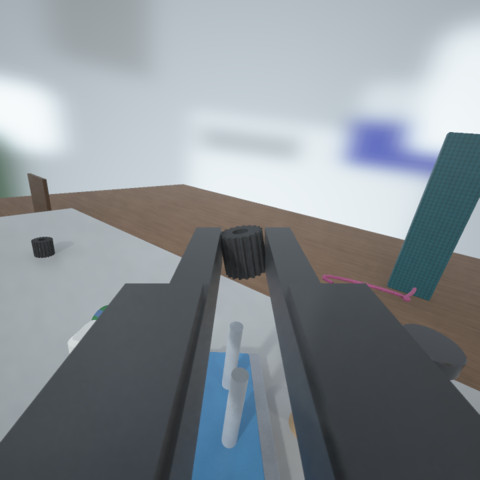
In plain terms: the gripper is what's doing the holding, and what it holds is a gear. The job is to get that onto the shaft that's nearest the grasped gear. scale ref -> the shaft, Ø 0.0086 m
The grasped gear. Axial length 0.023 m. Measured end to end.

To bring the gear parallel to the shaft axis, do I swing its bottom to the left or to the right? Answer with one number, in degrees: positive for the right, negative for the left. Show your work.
Bottom at (246, 269)
20 mm back along its center line: (241, 236)
If it were straight, that would be at (251, 236)
The difference has a component of 10.1 px to the left
At about 1.87 px/mm, that's 10.1 / 1.87 = 5.4 mm
Its top leans asin(5.4 / 20) = 16° that way, so its bottom points to the right
Answer: -16

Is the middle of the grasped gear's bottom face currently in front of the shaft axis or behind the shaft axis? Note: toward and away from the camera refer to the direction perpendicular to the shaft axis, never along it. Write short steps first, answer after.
Bottom at (246, 269), shaft at (236, 326)
Gap along the axis ≈ 38.8 mm
Pushed straight on, it lands at (238, 324)
Its miss has a component of 1.7 px away from the viewer
Scale that way ≈ 1.11 px/mm
Offset = 1.7 / 1.11 = 1.5 mm
Answer: Behind
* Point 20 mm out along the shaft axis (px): (240, 299)
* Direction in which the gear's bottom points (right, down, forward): [0.15, 0.94, 0.31]
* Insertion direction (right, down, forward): [-0.12, 0.93, 0.36]
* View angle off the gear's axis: 65°
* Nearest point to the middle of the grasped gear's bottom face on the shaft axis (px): (244, 270)
